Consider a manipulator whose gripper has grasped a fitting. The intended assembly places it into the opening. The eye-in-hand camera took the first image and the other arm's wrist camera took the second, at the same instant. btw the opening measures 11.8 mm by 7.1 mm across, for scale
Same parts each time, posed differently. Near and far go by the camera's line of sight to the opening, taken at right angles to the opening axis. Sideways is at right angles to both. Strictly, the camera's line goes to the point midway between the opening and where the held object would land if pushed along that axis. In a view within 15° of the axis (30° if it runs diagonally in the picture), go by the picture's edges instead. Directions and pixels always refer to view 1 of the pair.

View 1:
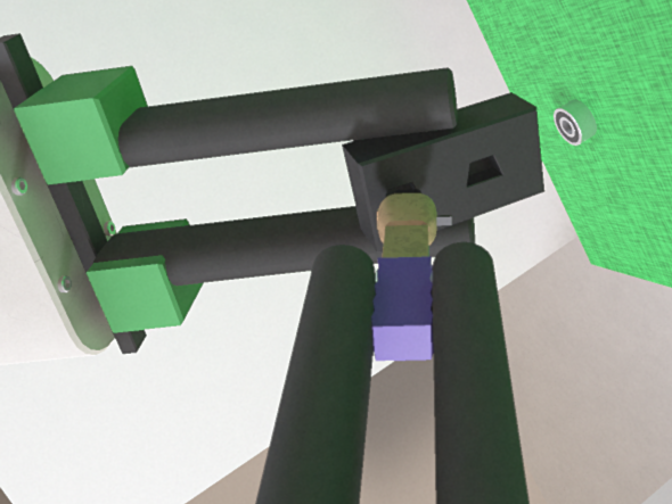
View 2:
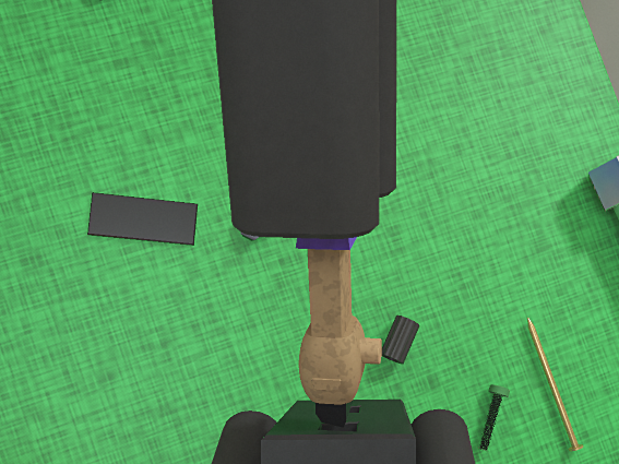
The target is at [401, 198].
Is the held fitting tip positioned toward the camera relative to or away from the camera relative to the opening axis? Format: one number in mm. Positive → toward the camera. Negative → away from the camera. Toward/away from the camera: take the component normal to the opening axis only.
0.0
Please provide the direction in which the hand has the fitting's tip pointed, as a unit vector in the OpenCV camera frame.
[-0.03, -0.44, 0.90]
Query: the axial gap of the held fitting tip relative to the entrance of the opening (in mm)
1.7 mm

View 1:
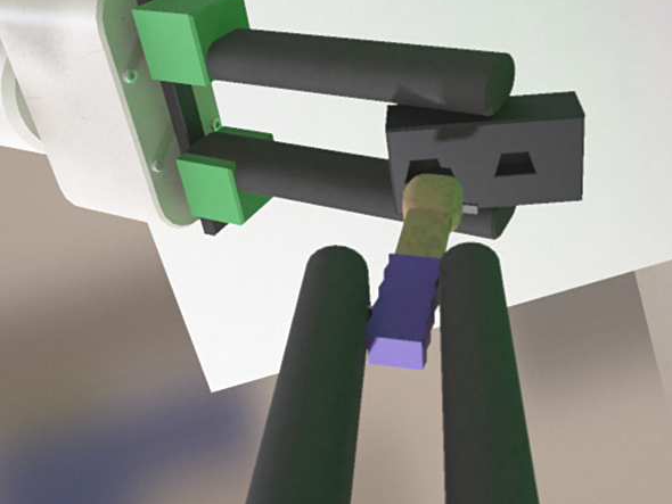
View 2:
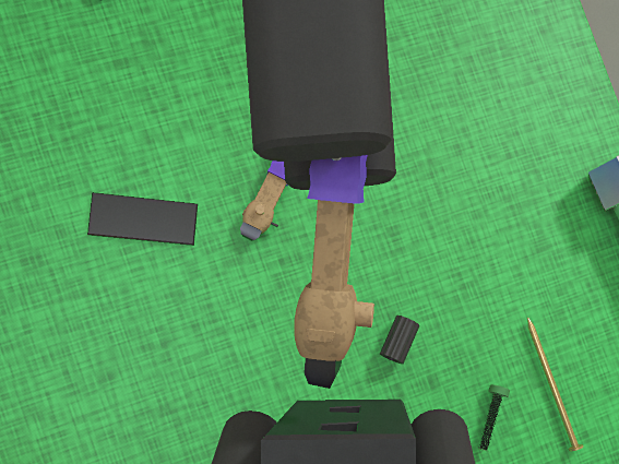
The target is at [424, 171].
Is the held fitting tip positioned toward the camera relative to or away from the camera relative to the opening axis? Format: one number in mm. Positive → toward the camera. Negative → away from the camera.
3.9
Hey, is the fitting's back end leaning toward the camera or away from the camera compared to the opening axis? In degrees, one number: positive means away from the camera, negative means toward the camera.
6.7
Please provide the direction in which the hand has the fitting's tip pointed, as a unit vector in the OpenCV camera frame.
[0.15, -0.59, 0.79]
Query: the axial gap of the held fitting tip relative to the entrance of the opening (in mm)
8.4 mm

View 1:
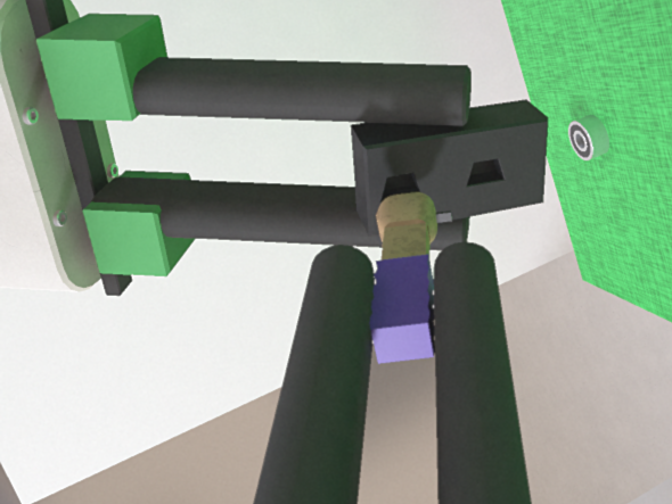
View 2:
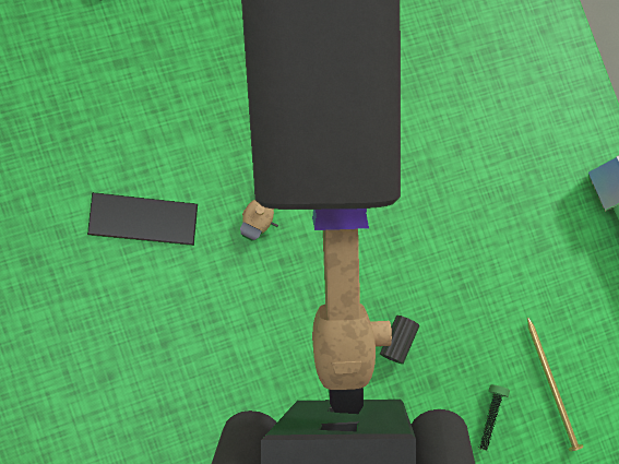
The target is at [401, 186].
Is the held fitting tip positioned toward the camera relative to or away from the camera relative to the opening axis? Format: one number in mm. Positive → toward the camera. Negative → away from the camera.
-1.5
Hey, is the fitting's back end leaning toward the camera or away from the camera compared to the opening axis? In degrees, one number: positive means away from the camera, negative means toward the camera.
-8.2
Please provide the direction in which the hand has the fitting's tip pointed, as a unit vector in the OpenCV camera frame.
[-0.03, -0.44, 0.90]
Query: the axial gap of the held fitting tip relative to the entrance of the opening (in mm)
3.9 mm

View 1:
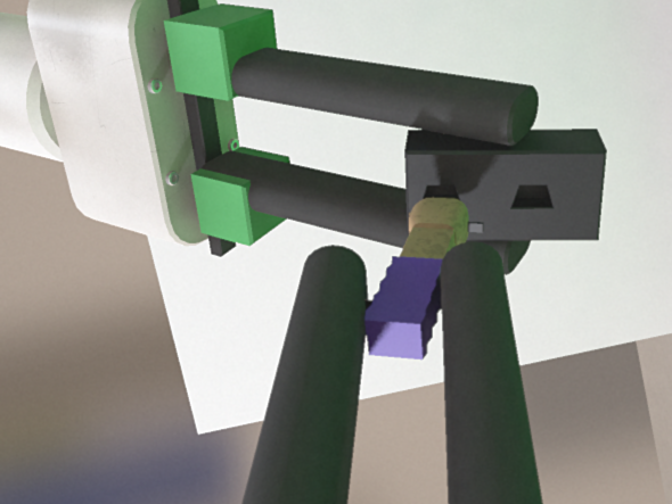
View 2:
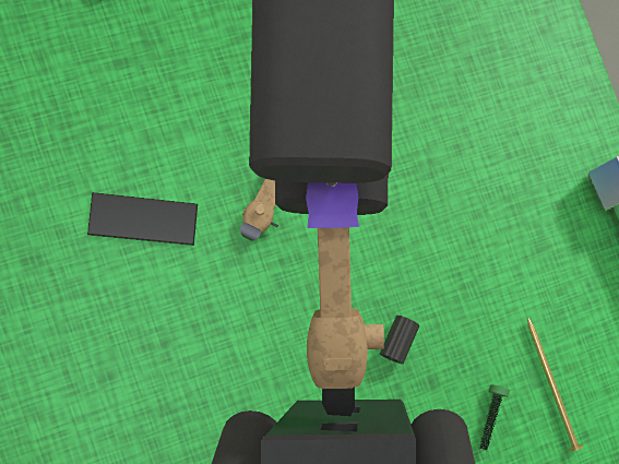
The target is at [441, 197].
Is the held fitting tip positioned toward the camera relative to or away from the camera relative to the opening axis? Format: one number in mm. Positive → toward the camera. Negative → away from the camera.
0.1
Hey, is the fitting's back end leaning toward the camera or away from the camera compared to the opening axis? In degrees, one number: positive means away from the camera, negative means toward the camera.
-0.2
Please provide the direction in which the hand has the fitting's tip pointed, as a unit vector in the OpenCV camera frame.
[0.18, -0.41, 0.90]
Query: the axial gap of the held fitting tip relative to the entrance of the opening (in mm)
2.9 mm

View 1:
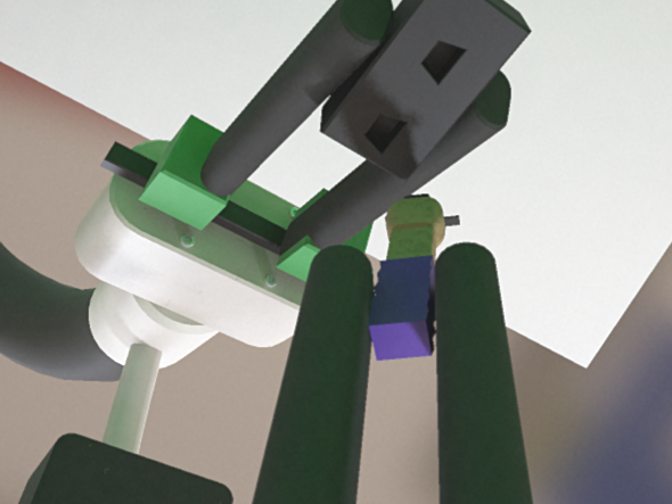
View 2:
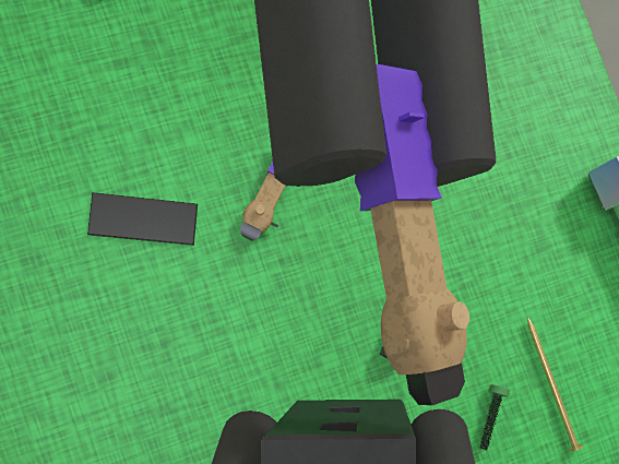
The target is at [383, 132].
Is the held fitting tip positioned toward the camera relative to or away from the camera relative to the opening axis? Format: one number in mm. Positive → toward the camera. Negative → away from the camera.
-19.4
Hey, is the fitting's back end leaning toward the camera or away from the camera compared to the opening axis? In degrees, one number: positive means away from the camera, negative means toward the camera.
-6.3
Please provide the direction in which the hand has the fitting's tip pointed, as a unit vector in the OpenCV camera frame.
[0.02, -0.41, 0.91]
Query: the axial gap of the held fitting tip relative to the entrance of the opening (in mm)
6.0 mm
